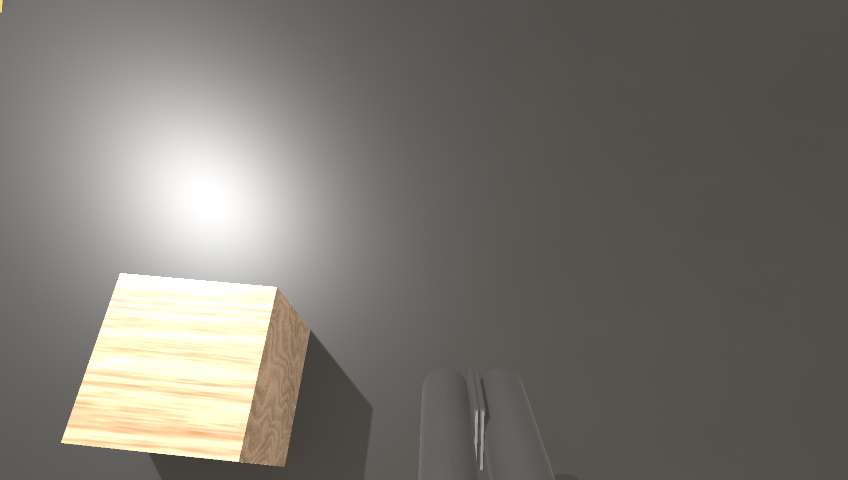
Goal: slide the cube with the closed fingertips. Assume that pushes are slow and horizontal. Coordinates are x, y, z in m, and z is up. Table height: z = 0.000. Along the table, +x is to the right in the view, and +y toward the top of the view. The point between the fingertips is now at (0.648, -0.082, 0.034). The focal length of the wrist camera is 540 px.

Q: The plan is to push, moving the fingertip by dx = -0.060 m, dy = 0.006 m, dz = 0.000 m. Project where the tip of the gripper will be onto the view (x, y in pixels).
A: (238, 371)

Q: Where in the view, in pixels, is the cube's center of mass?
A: (207, 376)

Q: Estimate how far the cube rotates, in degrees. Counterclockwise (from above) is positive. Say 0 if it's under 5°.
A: 0

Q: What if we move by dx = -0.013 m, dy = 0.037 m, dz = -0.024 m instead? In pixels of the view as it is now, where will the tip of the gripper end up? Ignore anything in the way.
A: (422, 286)

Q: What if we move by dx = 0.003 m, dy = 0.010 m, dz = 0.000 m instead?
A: (482, 356)

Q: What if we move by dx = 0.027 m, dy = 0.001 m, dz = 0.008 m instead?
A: (591, 386)

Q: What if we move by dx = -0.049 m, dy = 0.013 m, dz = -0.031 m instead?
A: (307, 367)

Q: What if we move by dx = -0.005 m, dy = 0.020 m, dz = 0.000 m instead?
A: (452, 315)

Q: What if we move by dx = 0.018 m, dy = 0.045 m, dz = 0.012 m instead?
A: (539, 213)

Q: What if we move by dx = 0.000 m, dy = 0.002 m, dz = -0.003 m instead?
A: (471, 388)
